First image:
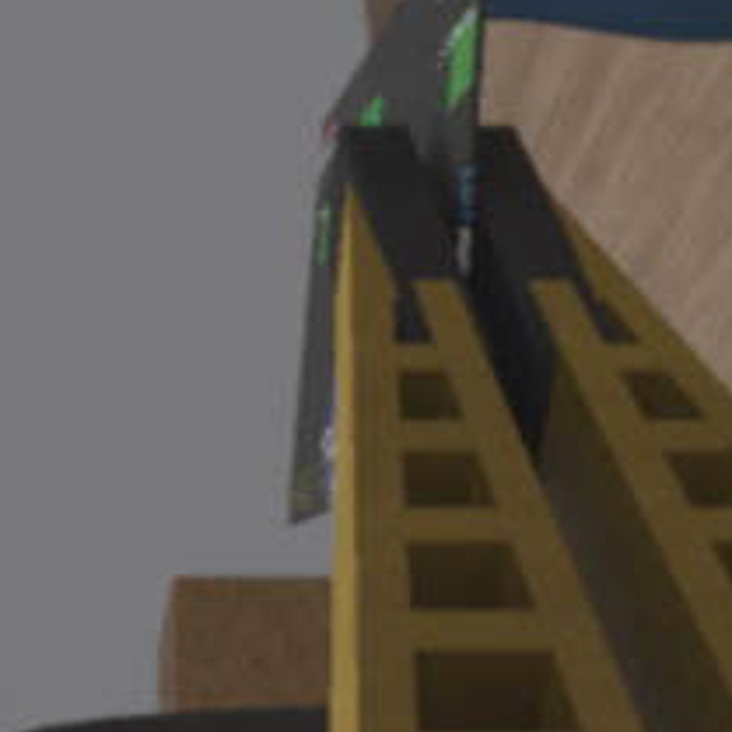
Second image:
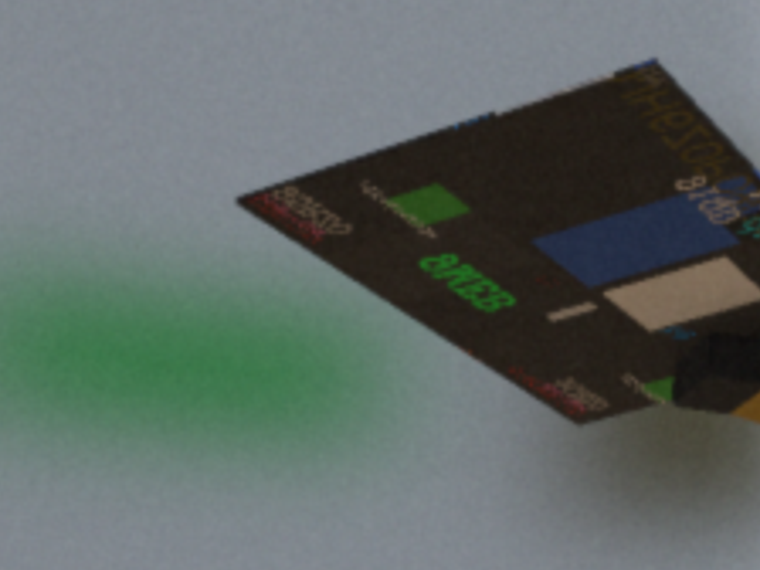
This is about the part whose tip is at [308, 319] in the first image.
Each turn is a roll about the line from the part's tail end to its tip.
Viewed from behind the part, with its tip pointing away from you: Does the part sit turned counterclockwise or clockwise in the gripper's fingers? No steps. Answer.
Clockwise
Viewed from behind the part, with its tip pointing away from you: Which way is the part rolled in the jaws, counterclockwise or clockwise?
Clockwise
